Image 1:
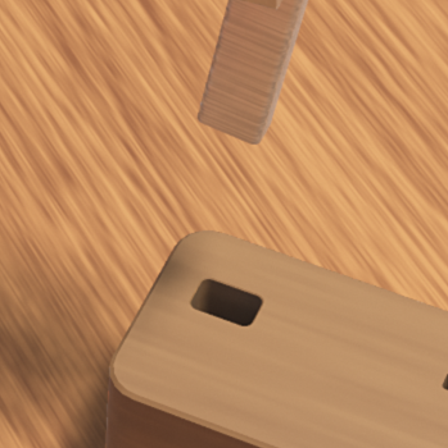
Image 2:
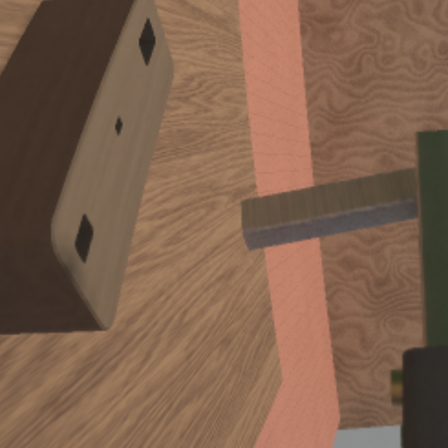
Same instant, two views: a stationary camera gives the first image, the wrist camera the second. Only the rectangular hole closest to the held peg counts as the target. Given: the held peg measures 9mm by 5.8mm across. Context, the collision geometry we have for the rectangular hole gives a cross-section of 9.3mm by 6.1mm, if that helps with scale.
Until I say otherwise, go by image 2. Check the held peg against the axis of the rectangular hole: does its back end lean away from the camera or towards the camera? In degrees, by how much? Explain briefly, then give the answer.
If it were straight, the held peg would be seen about 77° from end-on
It's seen about 81° from end-on
Its back end leans 81 - 77 = 4° away from the camera, so its tip points towards the camera
So: away, 4°

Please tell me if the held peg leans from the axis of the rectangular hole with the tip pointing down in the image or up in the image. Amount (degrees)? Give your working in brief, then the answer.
Tip at (245, 225)
30 mm back along its center line: (401, 195)
If it were straight, that would be at (404, 210)
The difference has a component of 15.7 px up in the image
At about 5.39 px/mm, that's 15.7 / 5.39 = 2.9 mm
Its back end leans asin(2.9 / 30) = 6° that way, so its tip points down in the image
So: down, 6°

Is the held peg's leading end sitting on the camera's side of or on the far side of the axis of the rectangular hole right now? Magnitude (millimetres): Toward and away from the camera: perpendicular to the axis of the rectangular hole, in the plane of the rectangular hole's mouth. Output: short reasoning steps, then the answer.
Image 2: tip at (245, 225), rectangular hole at (84, 238)
Image 1: tip at (234, 119), rectangular hole at (226, 301)
Let g be the gap along the axis, d the offset away from image 2's camera, and s the offset downward in image 2
s ≈ 0.1 mm
In image 2 it looks 30.1 mm out along the axis: 0.91 g + 0.42 d = 30.1
In image 1 it looks 24.0 mm out along the axis: 0.63 g - 0.7 d - 0.33 s = 24.0
Solving: g = 34.6 mm, d = -3.2 mm
So: camera's side, 3.2 mm
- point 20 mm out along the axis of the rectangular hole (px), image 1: (236, 209)
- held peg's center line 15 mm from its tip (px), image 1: (255, 42)
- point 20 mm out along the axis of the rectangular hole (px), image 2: (176, 230)
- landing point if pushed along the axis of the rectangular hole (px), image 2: (78, 239)
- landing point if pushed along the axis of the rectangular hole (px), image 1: (217, 285)
